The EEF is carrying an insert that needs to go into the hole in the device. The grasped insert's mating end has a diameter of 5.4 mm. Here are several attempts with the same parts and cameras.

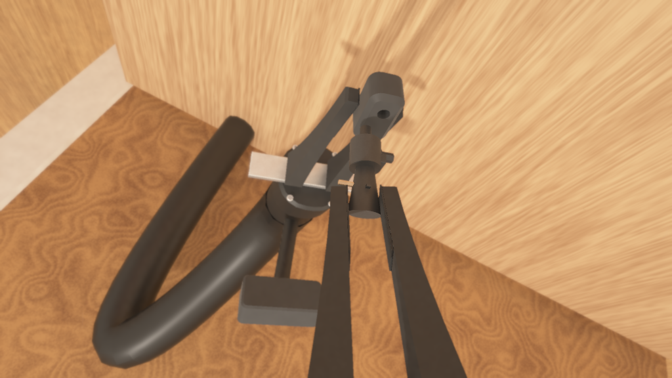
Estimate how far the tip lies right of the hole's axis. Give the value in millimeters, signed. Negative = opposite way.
-8.7
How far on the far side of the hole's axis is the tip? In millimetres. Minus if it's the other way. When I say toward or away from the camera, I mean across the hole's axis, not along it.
4.5
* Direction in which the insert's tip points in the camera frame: [0.05, -0.89, 0.45]

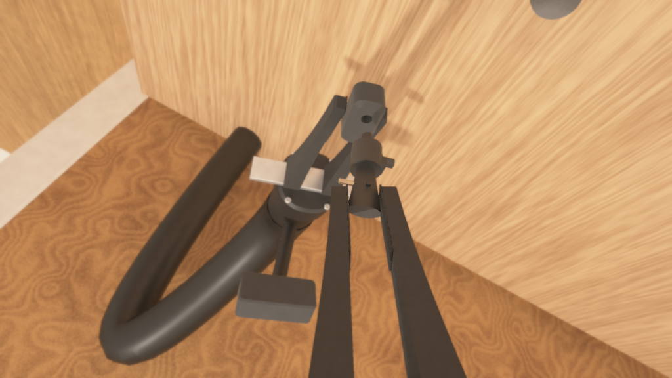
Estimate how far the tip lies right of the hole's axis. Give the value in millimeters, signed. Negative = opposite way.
0.2
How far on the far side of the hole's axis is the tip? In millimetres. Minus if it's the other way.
-5.0
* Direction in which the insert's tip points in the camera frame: [0.08, -0.80, 0.59]

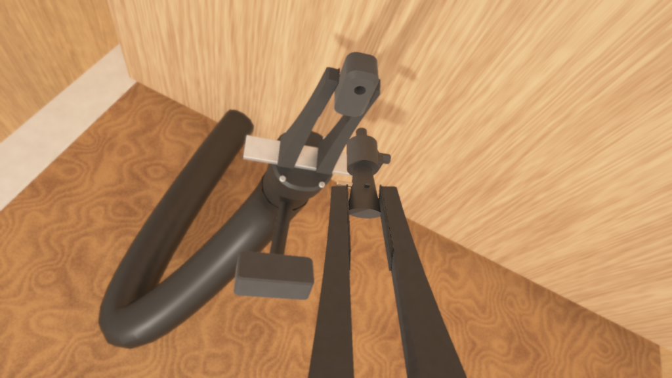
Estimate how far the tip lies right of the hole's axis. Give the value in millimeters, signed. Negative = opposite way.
0.0
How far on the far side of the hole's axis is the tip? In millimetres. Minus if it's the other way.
0.0
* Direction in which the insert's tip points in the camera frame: [0.00, -0.86, 0.51]

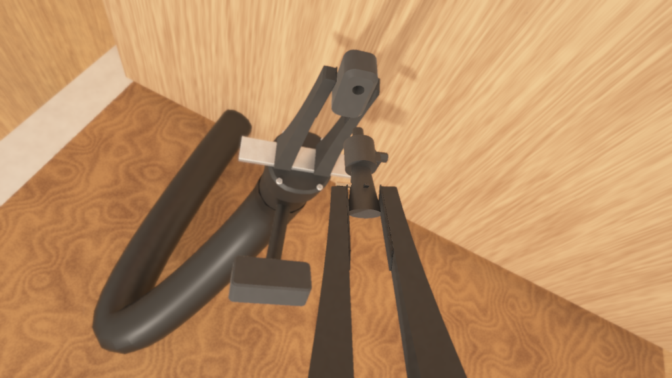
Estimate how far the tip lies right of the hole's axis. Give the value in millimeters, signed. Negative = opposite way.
-0.9
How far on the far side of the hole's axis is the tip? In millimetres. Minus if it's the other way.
6.4
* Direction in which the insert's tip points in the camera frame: [-0.04, -0.87, 0.49]

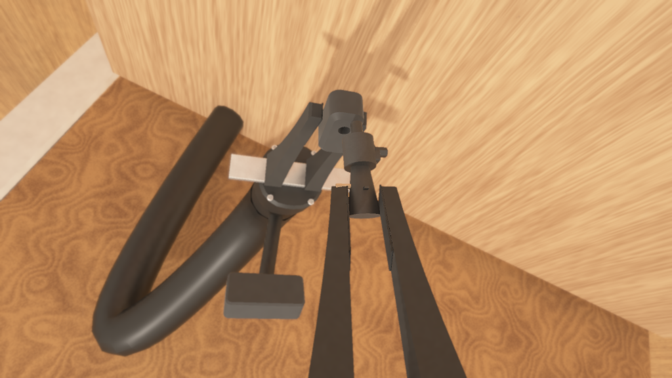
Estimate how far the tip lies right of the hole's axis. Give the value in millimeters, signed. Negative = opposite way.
5.8
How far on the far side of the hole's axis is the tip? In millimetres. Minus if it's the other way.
-9.2
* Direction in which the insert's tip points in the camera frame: [-0.07, -0.95, 0.31]

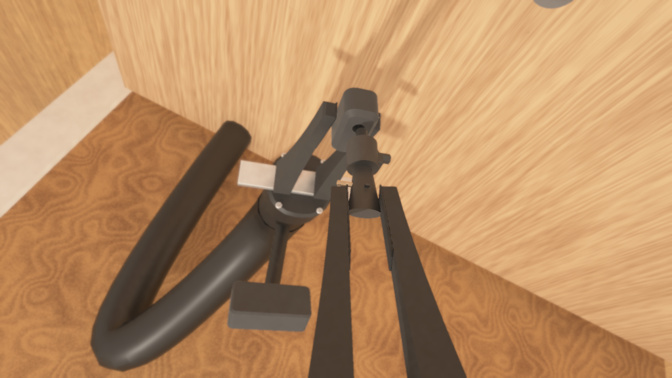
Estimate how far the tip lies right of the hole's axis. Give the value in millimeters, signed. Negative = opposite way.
1.3
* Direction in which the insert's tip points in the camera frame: [0.00, -0.86, 0.51]

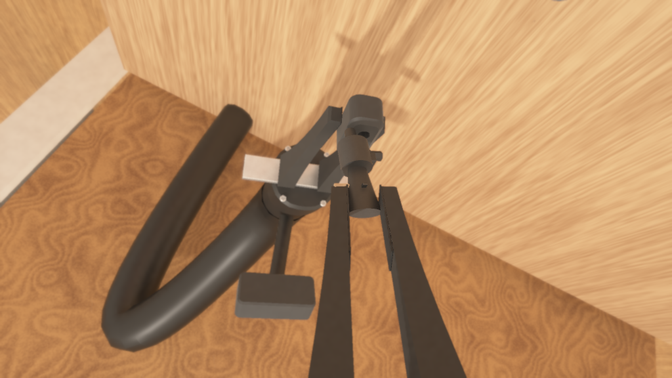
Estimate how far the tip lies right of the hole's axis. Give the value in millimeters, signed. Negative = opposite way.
-6.7
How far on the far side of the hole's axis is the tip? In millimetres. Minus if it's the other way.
-4.5
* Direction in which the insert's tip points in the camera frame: [-0.13, -0.86, 0.50]
